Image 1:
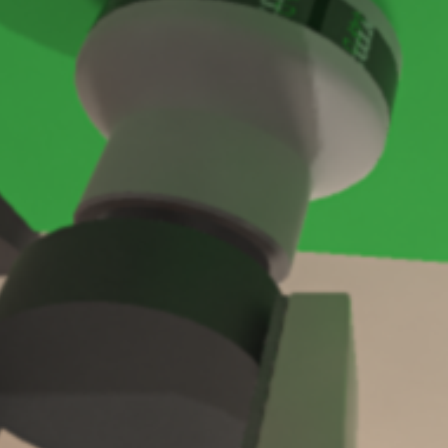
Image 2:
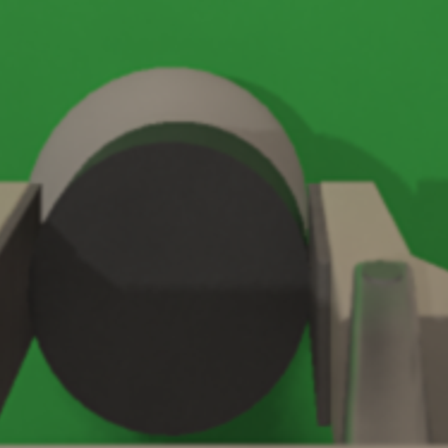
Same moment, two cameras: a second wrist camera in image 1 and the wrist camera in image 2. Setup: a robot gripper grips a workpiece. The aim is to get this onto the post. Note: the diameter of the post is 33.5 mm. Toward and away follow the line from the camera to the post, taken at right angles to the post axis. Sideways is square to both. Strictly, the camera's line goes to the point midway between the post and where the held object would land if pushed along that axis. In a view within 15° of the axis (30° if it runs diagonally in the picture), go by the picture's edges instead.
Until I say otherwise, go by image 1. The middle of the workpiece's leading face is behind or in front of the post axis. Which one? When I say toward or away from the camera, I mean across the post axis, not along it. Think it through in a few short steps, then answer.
Leading end at (150, 308), post at (181, 251)
Gap along the axis ≈ 9.6 mm
Pushed straight on, it lands at (173, 244)
Its miss has a component of 4.4 px toward the viewer
Scale that way ≈ 2.66 px/mm
Offset = 4.4 / 2.66 = 1.7 mm
=> in front
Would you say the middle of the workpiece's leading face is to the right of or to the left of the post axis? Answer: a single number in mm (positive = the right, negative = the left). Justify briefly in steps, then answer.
Leading end at (150, 308), post at (181, 251)
Gap along the axis ≈ 9.6 mm
Pushed straight on, it lands at (173, 244)
Its miss has a component of 9.4 px to the left
Scale that way ≈ 6.74 px/mm
Offset = 9.4 / 6.74 = 1.4 mm
=> -1.4
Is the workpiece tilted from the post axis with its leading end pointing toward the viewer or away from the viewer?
away
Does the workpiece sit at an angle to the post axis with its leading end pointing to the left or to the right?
left
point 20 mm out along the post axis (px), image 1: (130, 391)
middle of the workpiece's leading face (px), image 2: (178, 252)
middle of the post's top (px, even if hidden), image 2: (172, 229)
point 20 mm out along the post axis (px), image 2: (176, 247)
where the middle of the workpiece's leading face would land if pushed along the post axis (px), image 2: (176, 243)
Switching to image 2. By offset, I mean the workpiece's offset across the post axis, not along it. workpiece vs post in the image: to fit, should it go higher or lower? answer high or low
high
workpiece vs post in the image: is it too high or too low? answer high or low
low
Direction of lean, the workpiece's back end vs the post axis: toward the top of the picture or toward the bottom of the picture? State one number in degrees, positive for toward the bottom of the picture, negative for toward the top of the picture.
12
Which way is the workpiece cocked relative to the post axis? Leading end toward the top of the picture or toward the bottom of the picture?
up
